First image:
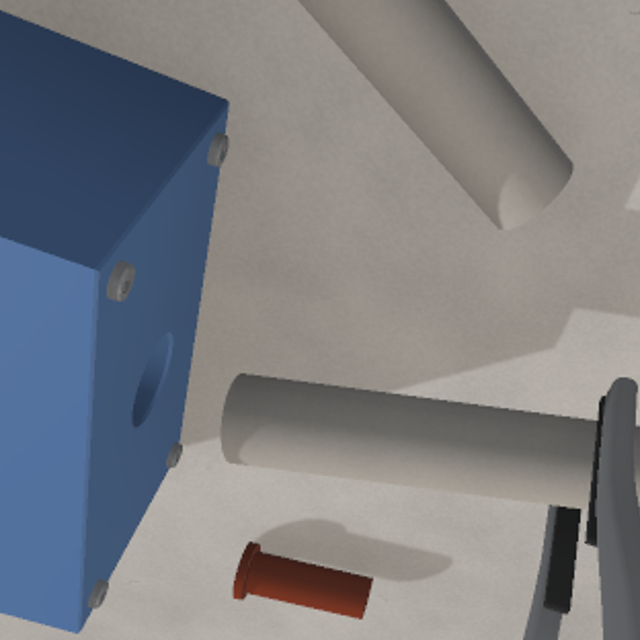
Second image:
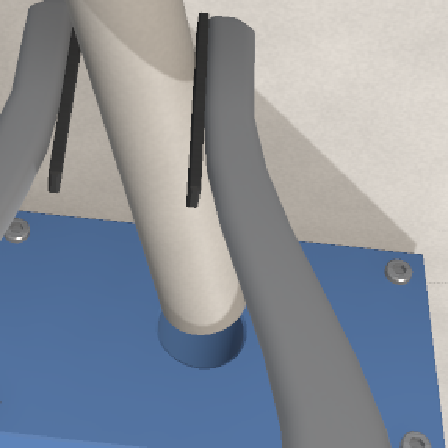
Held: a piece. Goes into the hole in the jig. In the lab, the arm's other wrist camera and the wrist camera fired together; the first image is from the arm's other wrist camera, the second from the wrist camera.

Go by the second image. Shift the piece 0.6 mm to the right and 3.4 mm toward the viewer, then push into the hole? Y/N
No. That move goes the wrong way. Swing the piece's back end 15.3° to the right, pivoting on its leading end. Move the piece 0.6 mm to the right and 3.4 mm away from the viewer. Then guide it straight in.
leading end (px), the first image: (237, 418)
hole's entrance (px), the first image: (153, 379)
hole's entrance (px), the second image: (201, 326)
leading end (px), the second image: (204, 296)
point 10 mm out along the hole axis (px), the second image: (207, 296)
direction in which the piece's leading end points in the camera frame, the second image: [0.19, 0.72, 0.66]
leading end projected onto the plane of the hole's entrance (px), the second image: (194, 342)
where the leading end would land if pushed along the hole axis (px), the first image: (145, 388)
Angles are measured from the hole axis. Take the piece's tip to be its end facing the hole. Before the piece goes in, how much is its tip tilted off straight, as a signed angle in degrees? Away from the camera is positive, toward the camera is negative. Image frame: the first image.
+11.0°
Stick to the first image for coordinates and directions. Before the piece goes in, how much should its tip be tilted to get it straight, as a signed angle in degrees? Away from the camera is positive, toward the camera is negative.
-11.0°
